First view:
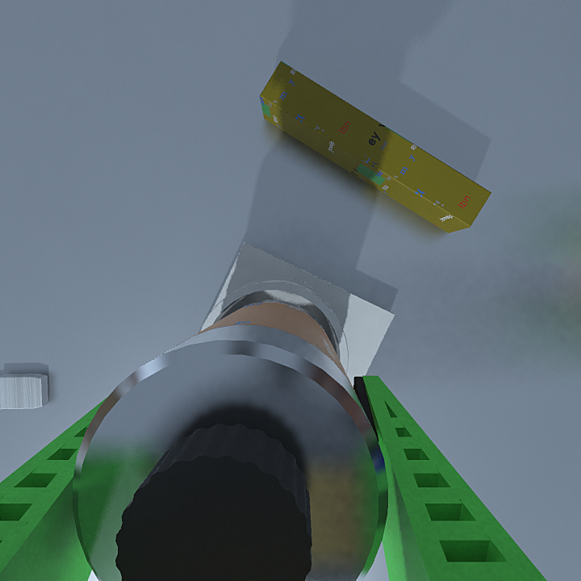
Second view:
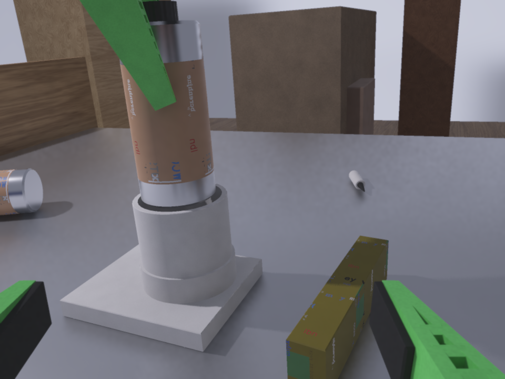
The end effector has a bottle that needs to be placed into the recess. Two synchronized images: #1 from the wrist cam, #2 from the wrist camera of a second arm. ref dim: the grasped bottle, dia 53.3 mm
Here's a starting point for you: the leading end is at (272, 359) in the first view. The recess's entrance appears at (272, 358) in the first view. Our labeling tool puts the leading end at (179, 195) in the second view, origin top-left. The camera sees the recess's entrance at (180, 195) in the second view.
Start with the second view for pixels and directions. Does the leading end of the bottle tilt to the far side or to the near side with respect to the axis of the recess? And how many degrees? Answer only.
0°
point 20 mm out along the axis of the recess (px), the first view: (269, 368)
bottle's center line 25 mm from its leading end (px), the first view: (268, 372)
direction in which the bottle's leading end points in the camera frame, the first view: [0.00, -0.03, 1.00]
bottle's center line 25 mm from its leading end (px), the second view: (175, 162)
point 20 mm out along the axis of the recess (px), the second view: (176, 169)
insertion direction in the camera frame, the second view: [0.06, 0.94, 0.33]
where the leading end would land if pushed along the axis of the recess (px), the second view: (179, 195)
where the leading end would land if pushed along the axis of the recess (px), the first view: (272, 359)

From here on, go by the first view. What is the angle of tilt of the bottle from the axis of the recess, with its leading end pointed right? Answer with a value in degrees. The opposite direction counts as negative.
0

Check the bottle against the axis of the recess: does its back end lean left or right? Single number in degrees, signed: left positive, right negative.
0
